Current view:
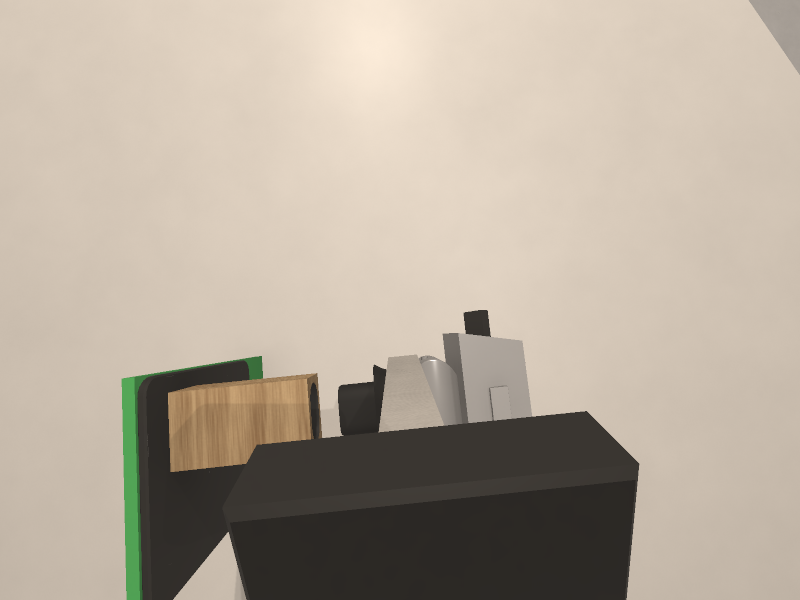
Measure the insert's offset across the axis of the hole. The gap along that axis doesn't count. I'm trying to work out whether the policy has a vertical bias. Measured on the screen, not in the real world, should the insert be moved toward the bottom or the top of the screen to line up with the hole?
Top

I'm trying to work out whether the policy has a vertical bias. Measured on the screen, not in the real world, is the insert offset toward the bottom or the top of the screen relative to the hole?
Bottom
